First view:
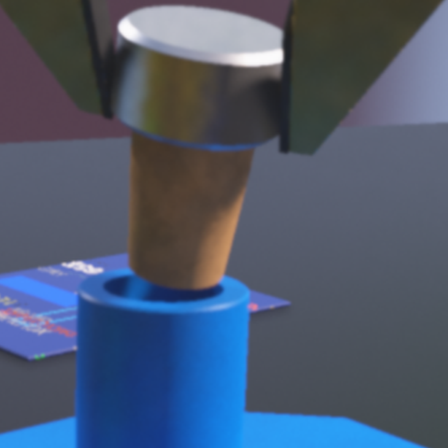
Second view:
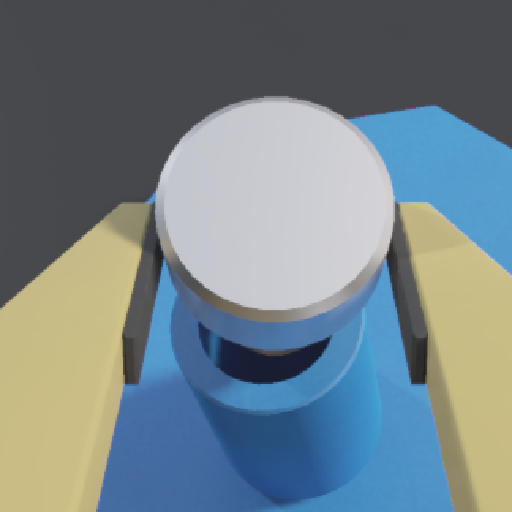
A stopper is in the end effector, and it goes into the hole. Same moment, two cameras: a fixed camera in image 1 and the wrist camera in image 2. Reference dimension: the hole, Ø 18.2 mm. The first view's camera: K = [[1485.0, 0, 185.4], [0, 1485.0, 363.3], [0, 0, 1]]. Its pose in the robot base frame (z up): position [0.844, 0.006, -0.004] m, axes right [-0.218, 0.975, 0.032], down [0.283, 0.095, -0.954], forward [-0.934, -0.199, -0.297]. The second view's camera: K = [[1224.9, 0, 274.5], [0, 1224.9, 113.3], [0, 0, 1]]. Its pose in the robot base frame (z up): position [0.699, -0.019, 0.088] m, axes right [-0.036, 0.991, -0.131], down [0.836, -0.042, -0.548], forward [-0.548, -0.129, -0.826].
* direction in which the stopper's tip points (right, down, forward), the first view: [-0.13, 0.88, 0.46]
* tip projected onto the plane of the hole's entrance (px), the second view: (277, 308)
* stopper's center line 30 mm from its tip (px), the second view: (274, 222)
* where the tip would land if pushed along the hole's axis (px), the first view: (174, 286)

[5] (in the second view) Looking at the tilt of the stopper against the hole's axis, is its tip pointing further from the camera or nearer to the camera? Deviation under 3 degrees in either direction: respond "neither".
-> further

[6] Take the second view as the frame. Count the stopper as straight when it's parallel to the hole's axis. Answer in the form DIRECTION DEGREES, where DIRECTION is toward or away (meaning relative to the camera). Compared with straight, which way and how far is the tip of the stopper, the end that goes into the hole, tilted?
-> away 11
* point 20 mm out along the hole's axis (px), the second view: (243, 248)
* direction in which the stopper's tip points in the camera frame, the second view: [0.00, 0.41, 0.91]
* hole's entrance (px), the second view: (266, 318)
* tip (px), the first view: (175, 268)
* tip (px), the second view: (274, 299)

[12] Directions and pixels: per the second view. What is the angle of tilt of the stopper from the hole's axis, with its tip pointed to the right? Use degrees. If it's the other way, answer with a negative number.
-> -5

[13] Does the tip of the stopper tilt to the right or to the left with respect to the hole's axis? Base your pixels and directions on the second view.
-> left
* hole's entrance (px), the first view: (163, 287)
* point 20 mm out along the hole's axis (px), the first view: (167, 154)

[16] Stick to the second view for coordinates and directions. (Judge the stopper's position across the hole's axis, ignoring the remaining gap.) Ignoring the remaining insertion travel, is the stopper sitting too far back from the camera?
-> Yes.

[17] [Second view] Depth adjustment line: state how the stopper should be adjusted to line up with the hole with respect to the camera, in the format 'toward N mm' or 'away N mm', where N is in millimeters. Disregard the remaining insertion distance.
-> toward 0.7 mm
